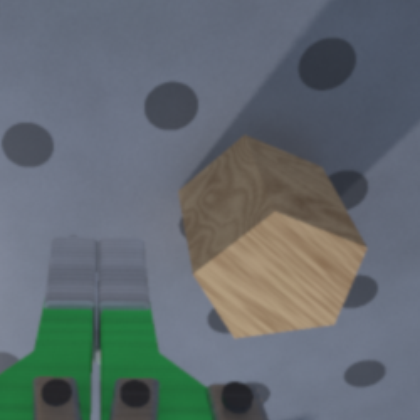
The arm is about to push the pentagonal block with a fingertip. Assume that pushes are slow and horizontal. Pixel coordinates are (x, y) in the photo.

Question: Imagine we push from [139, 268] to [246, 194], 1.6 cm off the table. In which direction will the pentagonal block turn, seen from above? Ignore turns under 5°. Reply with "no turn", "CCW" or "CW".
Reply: CW
